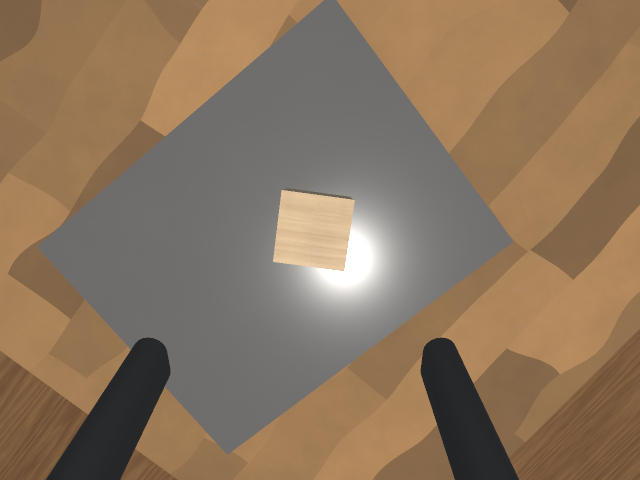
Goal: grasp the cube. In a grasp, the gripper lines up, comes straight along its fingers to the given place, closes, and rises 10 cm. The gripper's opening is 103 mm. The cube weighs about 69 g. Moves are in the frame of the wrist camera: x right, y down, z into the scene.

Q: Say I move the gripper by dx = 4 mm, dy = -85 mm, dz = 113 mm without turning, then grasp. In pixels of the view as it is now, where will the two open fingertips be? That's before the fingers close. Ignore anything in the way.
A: [235, 187] and [385, 187]

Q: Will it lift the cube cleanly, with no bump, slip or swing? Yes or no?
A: Yes
